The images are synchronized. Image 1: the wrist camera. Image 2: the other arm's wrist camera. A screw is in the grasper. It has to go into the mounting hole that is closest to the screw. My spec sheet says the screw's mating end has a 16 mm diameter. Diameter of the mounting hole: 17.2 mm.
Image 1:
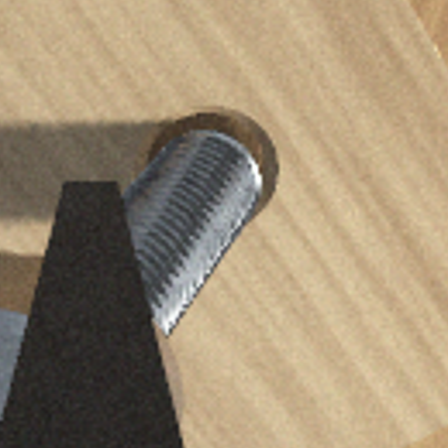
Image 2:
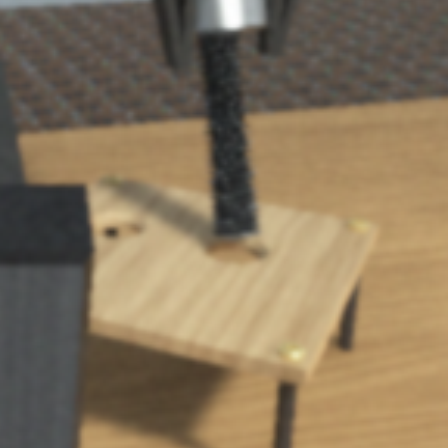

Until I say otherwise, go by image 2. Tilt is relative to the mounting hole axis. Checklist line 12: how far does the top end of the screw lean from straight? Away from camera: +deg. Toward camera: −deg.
18°

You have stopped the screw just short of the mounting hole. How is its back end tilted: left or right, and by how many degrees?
Left, 10°

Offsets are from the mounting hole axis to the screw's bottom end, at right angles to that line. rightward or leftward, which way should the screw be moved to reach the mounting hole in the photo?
leftward

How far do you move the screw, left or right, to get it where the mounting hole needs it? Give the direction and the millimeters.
0.8 mm left

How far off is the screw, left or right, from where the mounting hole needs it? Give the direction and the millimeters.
0.8 mm right
